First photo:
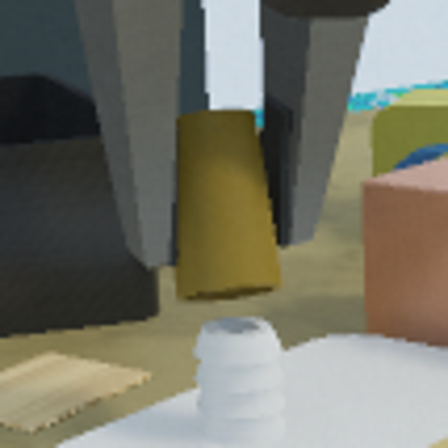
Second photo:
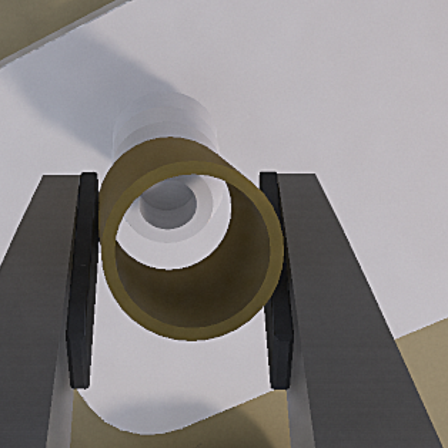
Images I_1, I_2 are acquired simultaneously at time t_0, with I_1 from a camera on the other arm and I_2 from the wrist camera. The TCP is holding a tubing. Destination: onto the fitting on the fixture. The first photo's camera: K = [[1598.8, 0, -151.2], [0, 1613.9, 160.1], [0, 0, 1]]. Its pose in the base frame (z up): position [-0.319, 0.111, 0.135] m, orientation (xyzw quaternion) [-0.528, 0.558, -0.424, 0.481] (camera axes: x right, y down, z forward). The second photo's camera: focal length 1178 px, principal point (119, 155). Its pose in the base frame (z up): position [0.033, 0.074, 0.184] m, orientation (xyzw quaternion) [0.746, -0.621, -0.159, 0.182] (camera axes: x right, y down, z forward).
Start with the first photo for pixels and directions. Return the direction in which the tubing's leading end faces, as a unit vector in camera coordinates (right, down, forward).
[0.10, 0.97, -0.22]
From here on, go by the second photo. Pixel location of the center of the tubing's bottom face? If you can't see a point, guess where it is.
(169, 208)
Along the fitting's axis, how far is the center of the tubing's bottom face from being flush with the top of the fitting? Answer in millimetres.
5.2 mm
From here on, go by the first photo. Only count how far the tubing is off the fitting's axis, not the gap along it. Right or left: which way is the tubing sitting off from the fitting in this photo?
left
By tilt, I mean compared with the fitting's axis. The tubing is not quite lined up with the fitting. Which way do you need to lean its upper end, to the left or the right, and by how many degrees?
To the right, 6°
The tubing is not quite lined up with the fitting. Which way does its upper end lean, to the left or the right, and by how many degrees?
To the left, 6°
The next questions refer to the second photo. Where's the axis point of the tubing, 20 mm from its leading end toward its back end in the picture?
(182, 233)
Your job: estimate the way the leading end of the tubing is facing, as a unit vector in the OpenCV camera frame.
[-0.03, -0.09, 1.00]
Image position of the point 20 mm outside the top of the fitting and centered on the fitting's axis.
(172, 290)
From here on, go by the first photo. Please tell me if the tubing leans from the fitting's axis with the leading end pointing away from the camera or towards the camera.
Towards
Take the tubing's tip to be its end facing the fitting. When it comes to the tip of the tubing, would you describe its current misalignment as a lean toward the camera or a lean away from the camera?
Toward
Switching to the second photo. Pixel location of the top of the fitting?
(167, 204)
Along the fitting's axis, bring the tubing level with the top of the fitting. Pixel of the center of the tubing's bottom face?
(168, 188)
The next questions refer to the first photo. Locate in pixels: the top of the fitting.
(236, 326)
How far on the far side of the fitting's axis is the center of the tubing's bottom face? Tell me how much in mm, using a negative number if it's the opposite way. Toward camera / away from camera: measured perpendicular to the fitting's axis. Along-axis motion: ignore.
2.3
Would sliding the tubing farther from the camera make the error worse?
Yes
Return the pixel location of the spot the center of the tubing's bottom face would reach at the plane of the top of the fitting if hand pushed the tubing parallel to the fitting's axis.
(231, 322)
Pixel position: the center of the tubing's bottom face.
(230, 294)
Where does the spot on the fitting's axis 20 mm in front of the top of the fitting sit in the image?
(231, 215)
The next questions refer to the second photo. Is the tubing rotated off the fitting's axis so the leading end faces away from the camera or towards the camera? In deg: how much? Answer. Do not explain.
23° away
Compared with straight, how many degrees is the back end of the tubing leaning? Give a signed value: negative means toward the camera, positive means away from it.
-23°
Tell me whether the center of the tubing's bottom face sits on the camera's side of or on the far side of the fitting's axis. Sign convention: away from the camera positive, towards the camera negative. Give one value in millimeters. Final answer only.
-2.5
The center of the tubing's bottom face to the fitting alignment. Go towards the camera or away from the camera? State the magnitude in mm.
2.5 mm away
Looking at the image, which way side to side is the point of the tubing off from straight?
Left
